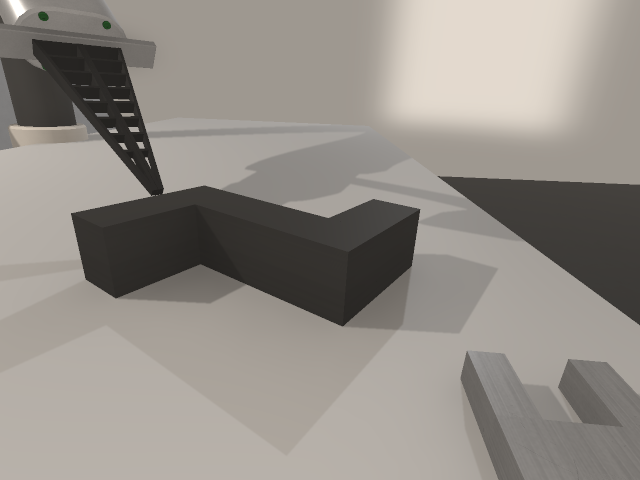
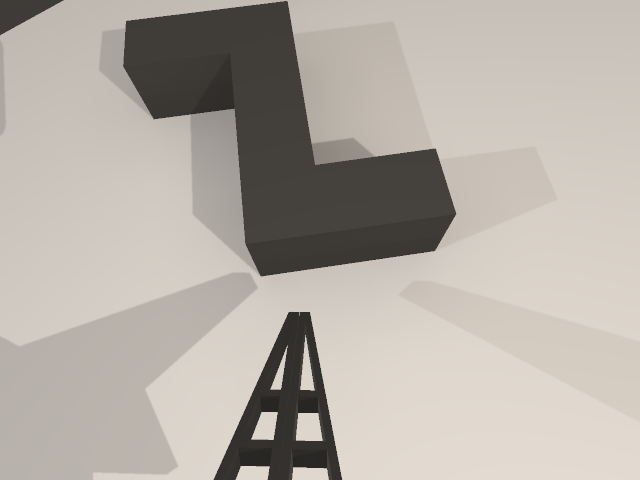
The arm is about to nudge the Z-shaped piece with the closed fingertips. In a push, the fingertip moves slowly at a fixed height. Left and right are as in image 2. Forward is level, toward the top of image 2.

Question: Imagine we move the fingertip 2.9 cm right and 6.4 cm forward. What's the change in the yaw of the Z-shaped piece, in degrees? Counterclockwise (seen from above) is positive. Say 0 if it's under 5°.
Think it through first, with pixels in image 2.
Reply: The push goes from (299, 318) to (384, 139).
In image 2, it goes mostly up.
The center of mass is at (274, 131). Projected to the push's height, it's at (271, 115).
The push's line passes right of the center of mass.
Pushing up, right of the center of mass, turns it counterclockwise.
Answer: 24

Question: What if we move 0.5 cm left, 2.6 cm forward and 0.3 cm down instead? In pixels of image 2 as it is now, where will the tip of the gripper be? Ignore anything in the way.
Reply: (286, 241)
